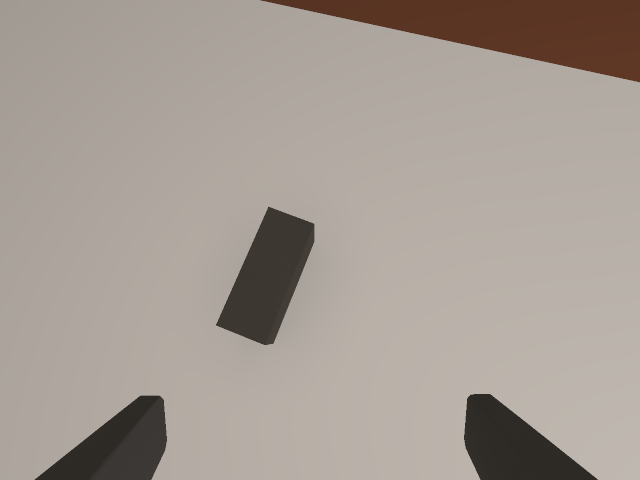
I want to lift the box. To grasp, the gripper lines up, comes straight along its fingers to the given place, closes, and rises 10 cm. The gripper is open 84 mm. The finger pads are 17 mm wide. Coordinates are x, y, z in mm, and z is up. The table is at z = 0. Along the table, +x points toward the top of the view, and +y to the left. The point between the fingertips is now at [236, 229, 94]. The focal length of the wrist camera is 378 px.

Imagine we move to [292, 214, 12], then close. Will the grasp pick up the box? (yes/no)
no

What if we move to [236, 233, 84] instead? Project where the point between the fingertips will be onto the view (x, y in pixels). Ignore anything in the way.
[302, 412]

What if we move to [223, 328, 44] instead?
[67, 428]

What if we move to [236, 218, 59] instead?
[347, 398]

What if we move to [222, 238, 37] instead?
[294, 426]
